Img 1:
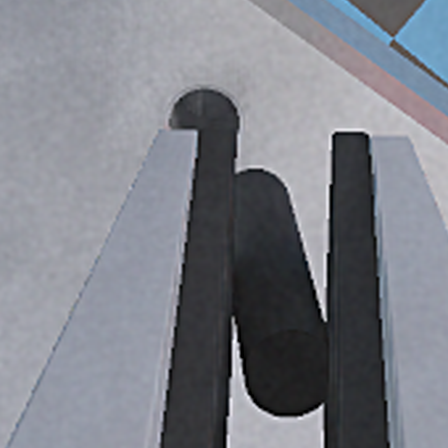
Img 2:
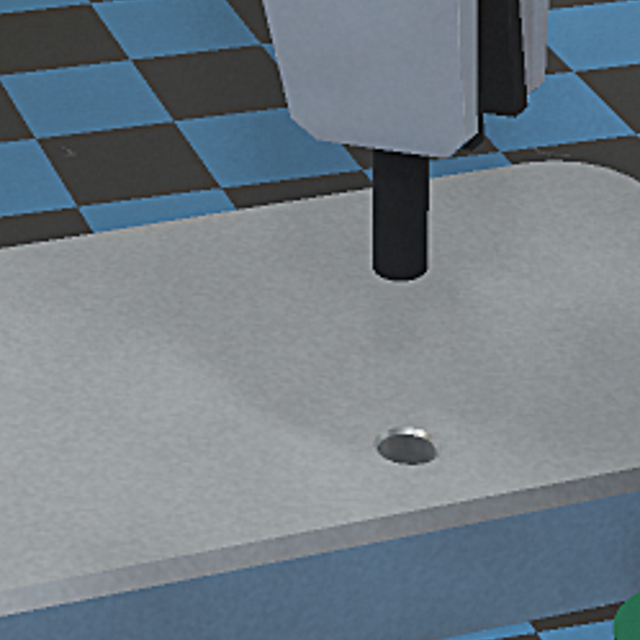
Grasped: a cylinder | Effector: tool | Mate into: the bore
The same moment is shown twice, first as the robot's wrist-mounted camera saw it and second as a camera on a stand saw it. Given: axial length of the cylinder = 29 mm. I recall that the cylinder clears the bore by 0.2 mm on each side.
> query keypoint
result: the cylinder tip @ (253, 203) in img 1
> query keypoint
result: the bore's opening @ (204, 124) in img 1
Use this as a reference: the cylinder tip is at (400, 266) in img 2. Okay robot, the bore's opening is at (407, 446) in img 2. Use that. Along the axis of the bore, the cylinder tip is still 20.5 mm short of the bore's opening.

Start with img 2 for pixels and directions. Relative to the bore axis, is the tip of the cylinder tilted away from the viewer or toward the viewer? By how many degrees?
away, 4°

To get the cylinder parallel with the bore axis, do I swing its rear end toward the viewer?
no

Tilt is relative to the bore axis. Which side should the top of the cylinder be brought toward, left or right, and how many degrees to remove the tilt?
Right, 3°

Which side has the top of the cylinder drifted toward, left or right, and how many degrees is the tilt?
Left, 3°

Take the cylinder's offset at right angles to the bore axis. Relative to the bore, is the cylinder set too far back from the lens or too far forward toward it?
Too far forward toward the lens, 3.6 mm.

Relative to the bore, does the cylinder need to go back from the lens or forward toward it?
Back from the lens, 3.6 mm.

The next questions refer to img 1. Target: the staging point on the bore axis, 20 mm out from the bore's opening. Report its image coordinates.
(190, 200)

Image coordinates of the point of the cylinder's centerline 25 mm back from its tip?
(284, 348)

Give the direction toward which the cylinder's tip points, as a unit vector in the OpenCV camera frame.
[-0.14, -0.19, 0.97]

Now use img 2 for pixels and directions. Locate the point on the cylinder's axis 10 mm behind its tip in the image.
(400, 166)

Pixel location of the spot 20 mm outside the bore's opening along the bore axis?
(423, 252)

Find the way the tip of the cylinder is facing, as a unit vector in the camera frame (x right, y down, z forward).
[0.08, 0.86, 0.51]

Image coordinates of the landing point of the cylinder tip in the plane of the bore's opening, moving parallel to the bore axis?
(384, 466)

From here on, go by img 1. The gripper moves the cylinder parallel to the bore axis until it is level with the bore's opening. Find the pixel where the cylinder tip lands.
(259, 125)

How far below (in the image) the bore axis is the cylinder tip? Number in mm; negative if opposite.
+0.1

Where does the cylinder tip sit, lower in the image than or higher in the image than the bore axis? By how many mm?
lower, 0.1 mm
